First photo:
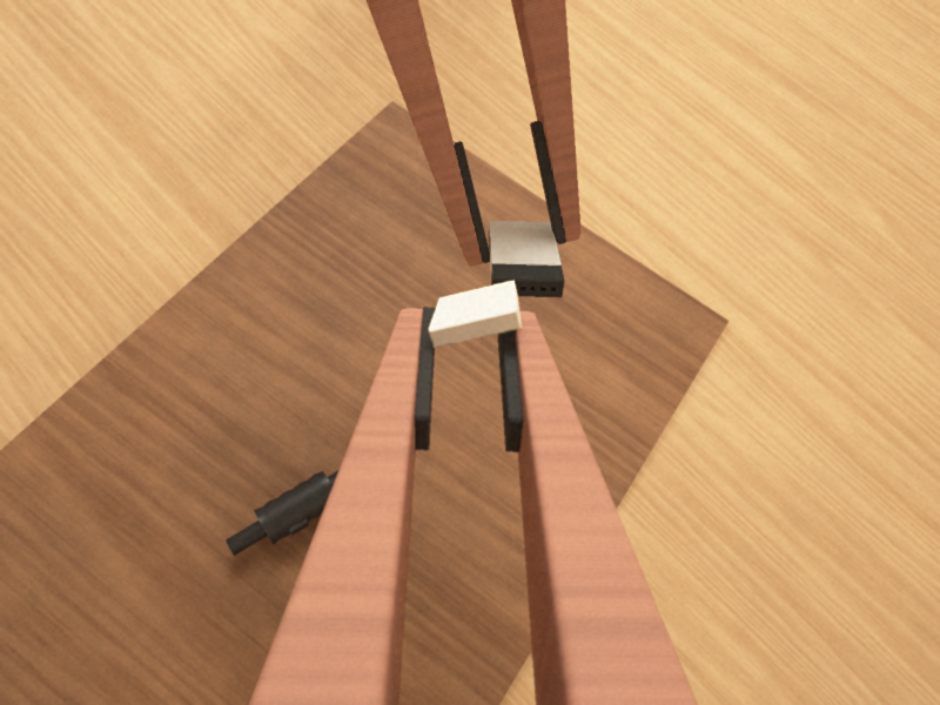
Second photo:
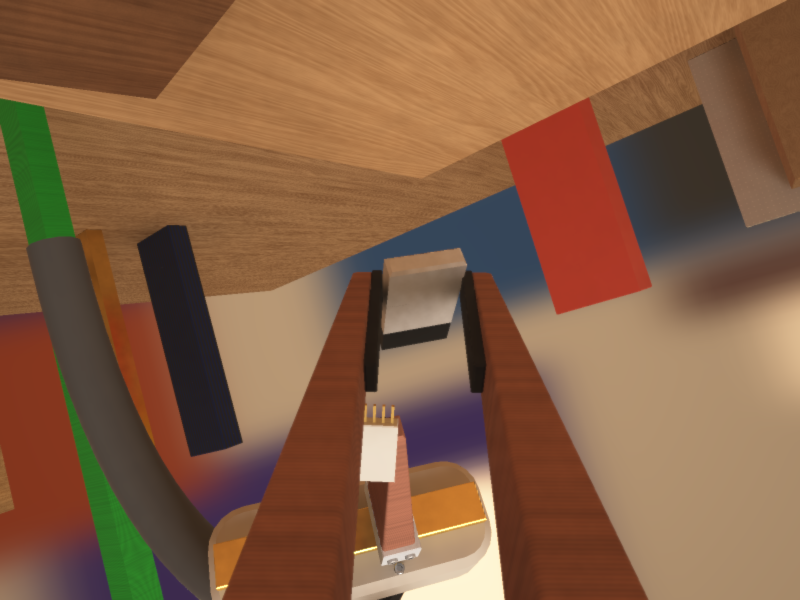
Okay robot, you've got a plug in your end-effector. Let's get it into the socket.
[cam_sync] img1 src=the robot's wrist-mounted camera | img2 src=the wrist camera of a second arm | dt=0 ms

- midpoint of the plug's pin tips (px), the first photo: [479, 289]
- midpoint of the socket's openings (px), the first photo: [528, 288]
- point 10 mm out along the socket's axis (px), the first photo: [531, 311]
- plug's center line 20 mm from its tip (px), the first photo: [476, 313]
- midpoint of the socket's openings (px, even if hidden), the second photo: [411, 336]
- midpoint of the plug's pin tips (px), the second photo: [370, 404]
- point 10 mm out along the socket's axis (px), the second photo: [408, 355]
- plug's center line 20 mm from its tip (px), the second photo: [368, 452]
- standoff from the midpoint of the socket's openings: 1.6 cm
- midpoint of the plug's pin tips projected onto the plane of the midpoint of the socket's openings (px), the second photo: [372, 377]
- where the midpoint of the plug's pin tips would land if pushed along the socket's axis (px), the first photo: [478, 253]
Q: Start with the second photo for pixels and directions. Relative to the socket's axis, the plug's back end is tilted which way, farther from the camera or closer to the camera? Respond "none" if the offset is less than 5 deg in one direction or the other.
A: closer
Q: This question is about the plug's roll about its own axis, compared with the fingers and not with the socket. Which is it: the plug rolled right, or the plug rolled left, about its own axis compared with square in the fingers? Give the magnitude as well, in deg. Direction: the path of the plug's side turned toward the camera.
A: 16 deg left
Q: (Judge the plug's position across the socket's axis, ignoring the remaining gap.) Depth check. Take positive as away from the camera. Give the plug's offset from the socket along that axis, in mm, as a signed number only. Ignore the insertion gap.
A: -14
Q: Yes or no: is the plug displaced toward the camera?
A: Yes
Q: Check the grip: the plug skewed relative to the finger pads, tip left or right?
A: right
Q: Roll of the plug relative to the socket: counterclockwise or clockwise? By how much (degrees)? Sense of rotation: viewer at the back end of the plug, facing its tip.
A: 17 deg counterclockwise
